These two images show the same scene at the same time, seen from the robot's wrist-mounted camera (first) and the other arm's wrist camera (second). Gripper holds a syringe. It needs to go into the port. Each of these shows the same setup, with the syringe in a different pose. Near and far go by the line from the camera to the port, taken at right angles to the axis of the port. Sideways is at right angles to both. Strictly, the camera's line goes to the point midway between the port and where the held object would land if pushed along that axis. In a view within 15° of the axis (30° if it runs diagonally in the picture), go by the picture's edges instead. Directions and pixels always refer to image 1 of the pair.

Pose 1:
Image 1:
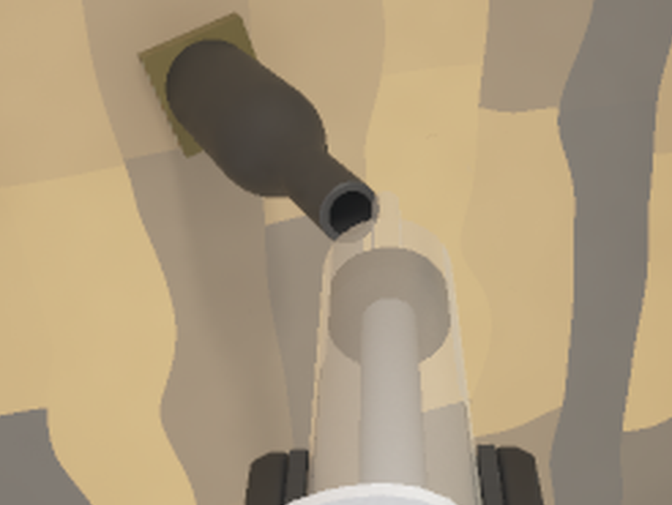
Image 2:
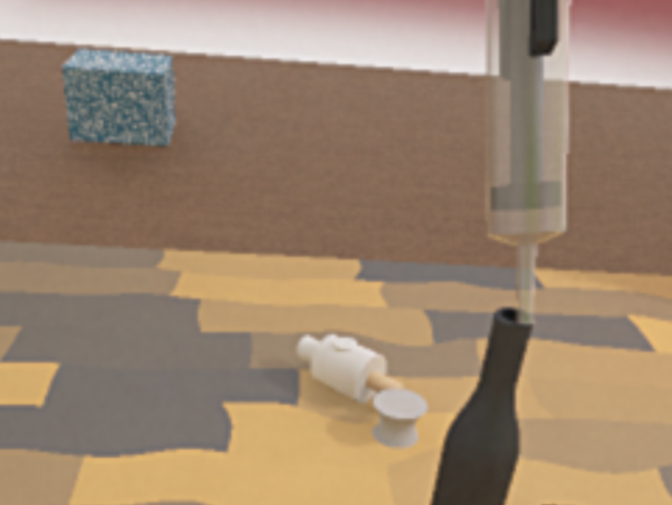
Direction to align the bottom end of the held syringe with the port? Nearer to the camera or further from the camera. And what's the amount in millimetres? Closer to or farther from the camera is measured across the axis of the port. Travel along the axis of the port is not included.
4 mm nearer
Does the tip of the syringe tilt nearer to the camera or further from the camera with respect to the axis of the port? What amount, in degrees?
11.8° further
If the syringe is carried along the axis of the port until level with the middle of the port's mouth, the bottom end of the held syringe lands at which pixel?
[383, 200]

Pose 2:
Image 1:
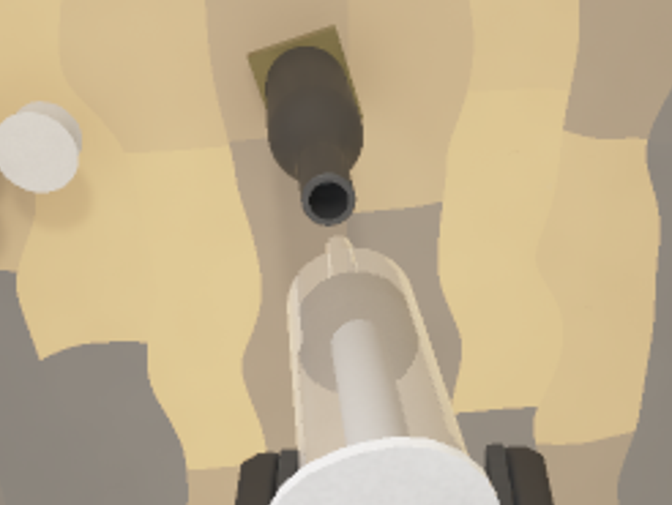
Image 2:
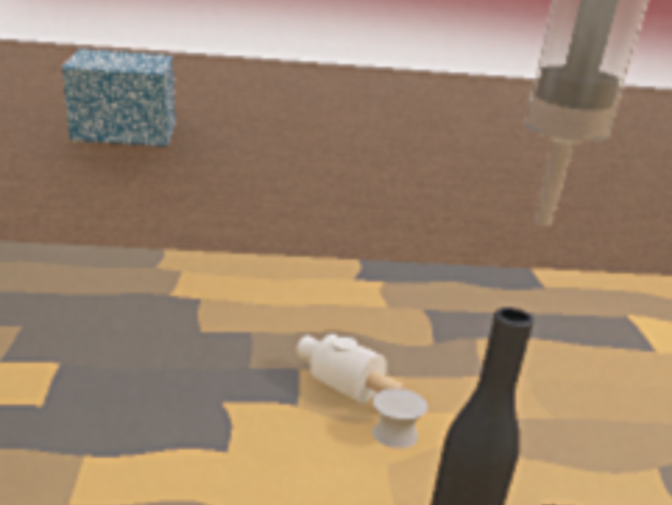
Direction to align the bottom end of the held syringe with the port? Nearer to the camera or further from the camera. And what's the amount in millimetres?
1 mm further
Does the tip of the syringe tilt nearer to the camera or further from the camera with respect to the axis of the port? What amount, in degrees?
0.0°
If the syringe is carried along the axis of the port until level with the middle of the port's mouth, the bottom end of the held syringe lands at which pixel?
[328, 195]

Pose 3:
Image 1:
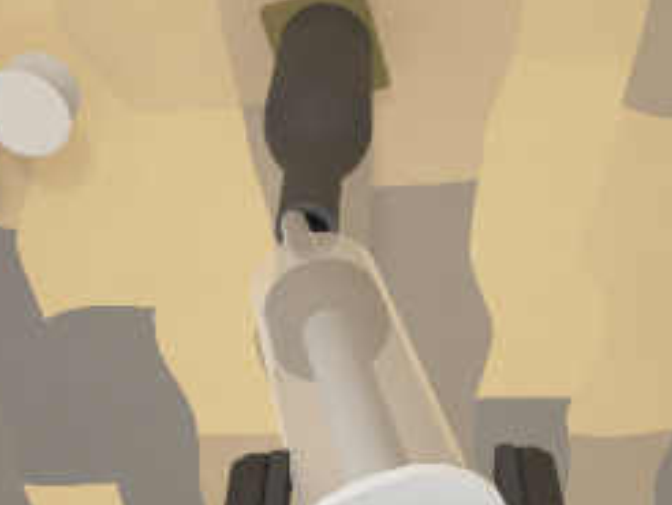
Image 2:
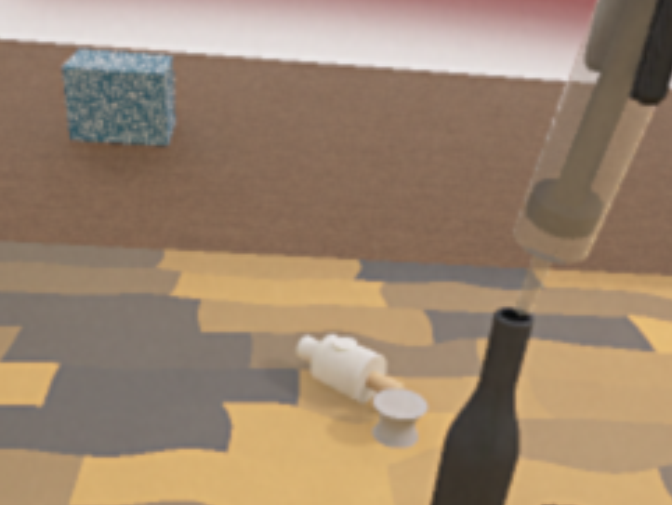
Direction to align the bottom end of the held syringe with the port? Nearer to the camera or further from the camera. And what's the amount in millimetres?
2 mm further
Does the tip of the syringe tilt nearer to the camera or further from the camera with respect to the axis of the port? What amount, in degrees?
4.7° further
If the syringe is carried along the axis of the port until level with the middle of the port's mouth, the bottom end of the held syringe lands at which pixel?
[293, 220]

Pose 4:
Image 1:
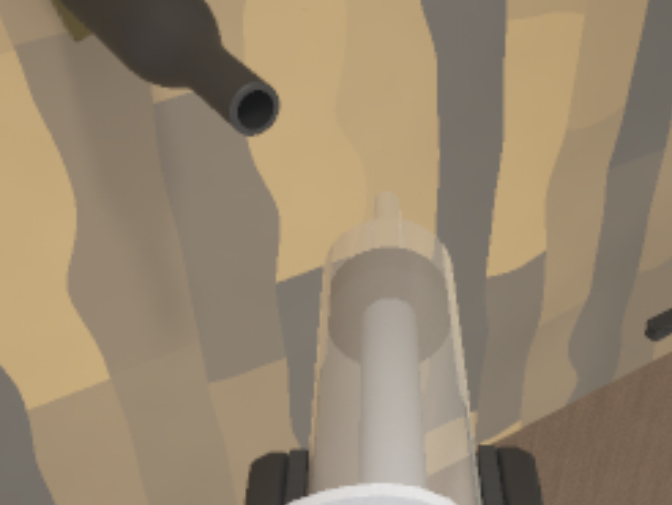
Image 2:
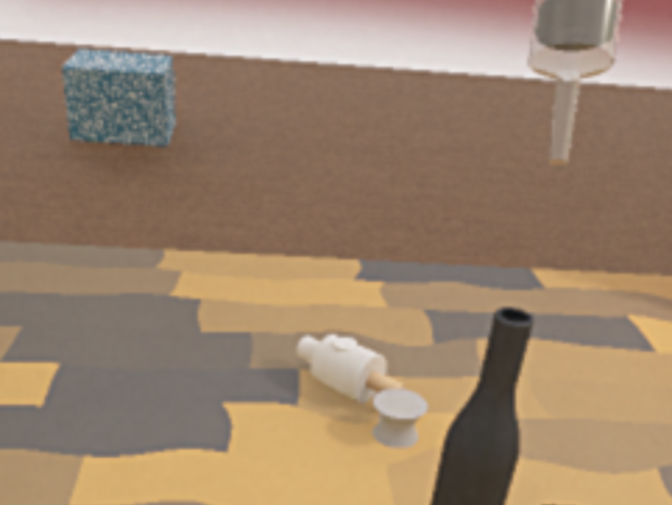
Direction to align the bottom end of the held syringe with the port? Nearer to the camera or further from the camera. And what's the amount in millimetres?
2 mm nearer
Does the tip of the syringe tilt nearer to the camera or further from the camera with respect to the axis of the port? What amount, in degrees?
25.3° further
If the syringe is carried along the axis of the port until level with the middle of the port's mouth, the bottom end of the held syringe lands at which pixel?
[270, 106]

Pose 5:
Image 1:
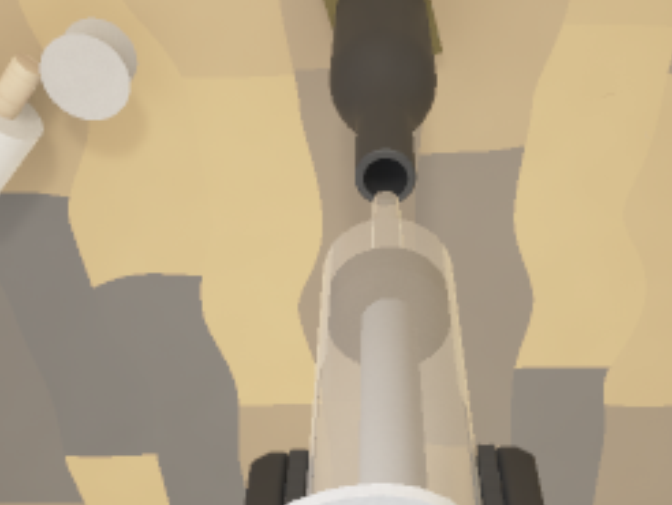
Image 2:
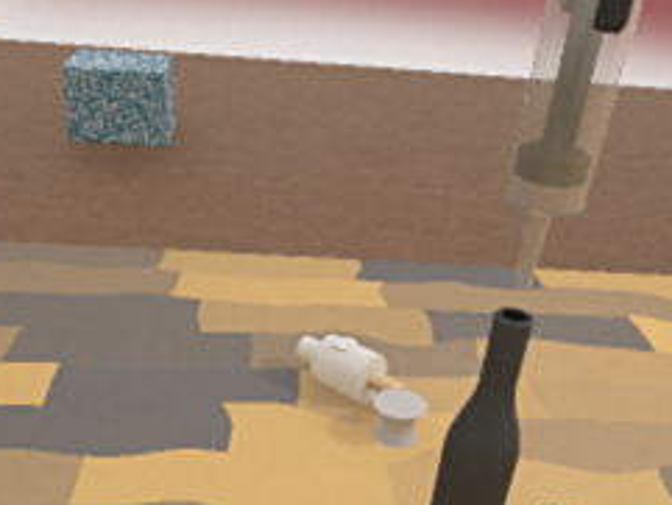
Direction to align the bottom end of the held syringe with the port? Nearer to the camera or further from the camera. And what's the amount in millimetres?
0 mm
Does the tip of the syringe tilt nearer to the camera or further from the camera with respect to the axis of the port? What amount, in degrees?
0.0°
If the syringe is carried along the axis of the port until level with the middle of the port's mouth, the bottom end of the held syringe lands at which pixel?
[385, 178]

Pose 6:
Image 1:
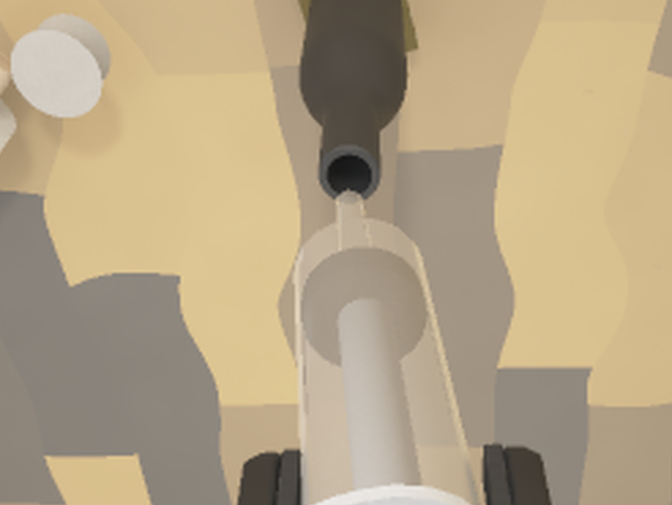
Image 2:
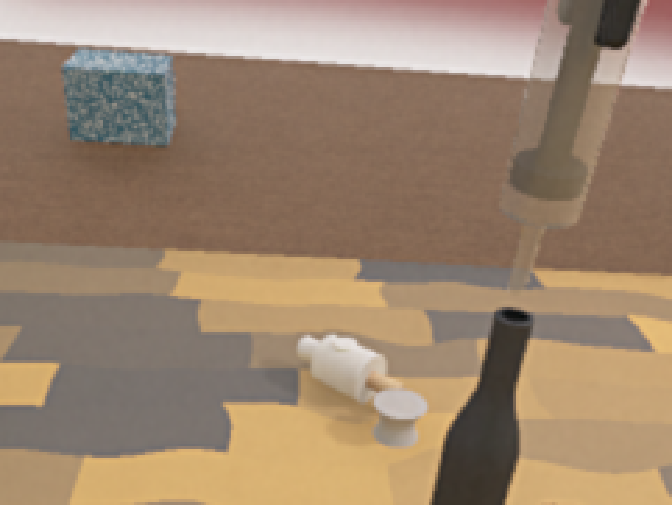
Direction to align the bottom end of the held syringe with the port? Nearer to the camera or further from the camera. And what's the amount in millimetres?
1 mm nearer
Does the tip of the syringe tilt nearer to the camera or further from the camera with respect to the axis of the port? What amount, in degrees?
0.1° further
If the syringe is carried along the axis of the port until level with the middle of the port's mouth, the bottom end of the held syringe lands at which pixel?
[349, 182]
